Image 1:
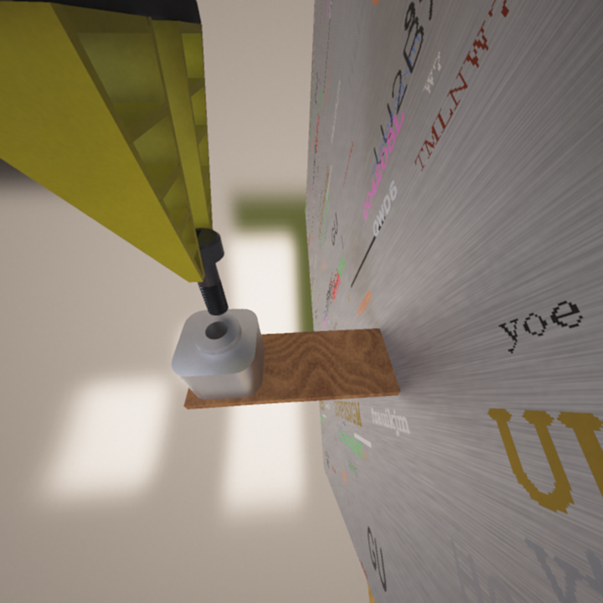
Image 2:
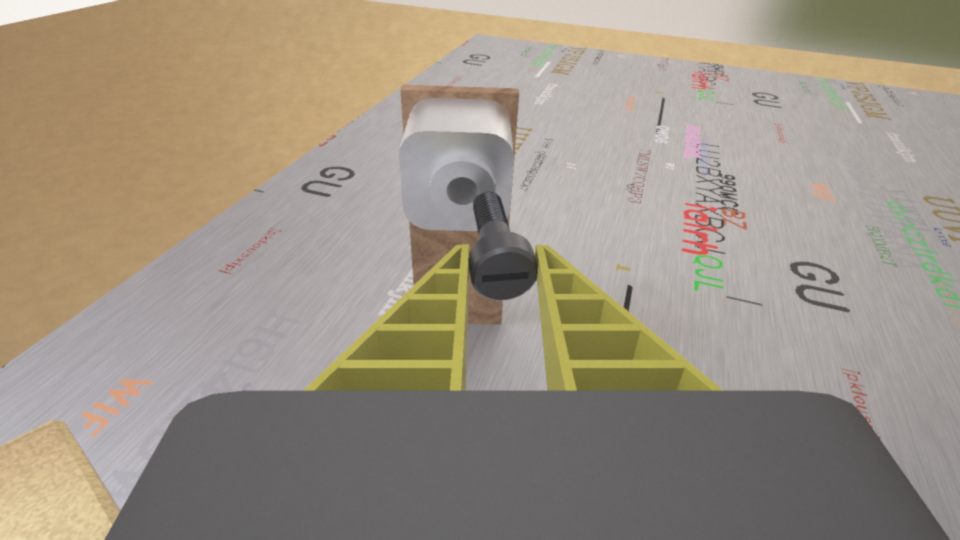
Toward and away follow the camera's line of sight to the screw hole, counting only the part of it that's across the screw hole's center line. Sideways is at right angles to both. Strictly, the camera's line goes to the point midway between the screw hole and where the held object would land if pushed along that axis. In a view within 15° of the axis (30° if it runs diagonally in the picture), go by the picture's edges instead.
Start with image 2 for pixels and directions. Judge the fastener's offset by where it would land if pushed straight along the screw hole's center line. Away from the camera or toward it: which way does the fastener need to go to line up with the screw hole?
toward
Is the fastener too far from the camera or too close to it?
Too far from the camera, by 1.0 mm.
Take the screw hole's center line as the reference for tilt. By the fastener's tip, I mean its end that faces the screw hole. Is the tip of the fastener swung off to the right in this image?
No.
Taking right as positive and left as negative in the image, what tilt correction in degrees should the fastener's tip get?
7°
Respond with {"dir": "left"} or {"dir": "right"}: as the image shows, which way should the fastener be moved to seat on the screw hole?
{"dir": "left"}
